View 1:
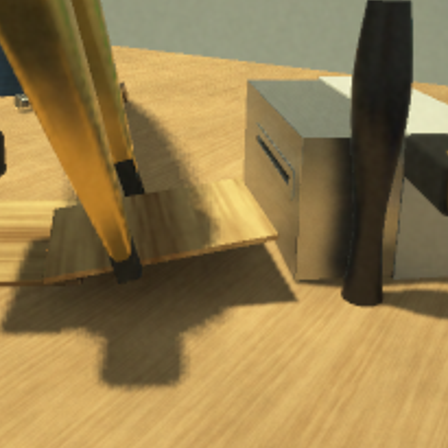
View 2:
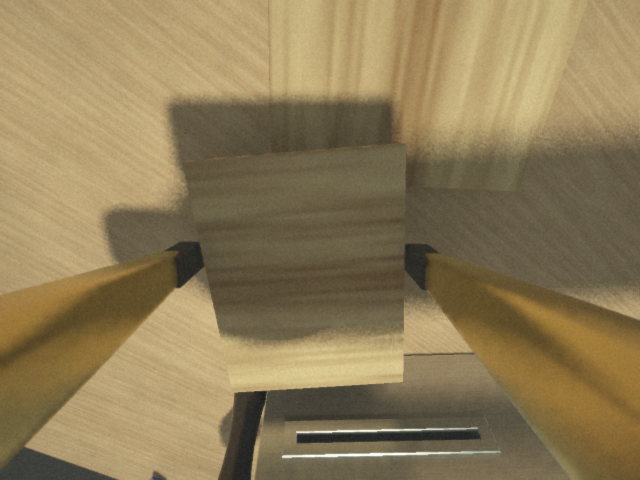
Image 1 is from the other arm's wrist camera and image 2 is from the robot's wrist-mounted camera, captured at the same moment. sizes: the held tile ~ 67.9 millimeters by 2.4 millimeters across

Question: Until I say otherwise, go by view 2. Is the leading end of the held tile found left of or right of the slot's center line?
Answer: Left
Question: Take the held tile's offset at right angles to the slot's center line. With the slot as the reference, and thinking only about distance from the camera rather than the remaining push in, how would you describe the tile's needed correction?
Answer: Closer to the camera
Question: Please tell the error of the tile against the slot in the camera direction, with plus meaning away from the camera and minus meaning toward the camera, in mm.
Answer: +10.7 mm
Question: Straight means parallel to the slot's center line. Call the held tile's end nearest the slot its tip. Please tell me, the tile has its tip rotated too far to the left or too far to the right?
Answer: Too far to the right.
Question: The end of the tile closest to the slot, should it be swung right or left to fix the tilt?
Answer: It should be swung left.
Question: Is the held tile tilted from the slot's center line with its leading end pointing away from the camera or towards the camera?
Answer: Towards
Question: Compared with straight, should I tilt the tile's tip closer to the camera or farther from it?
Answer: Farther from the camera.
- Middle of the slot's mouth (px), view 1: [271, 156]
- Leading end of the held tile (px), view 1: [257, 204]
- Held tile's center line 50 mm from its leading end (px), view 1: [146, 224]
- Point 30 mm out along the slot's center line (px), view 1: [210, 158]
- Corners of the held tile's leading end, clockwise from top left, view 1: [240, 177], [278, 233], [278, 239], [241, 182]
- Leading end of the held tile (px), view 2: [317, 385]
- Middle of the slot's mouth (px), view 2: [387, 435]
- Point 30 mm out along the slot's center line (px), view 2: [394, 381]
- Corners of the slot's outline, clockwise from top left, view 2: [296, 432], [477, 428], [481, 438], [296, 442]
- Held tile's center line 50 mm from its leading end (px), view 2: [305, 273]
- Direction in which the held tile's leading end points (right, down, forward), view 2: [0.08, 0.93, 0.36]
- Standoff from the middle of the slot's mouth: 11.5 mm
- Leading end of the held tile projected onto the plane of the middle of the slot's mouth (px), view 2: [317, 404]
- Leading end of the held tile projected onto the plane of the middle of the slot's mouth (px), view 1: [282, 204]
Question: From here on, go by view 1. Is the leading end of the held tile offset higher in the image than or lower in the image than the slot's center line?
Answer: Lower
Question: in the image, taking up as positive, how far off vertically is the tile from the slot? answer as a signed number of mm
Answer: -22.3 mm
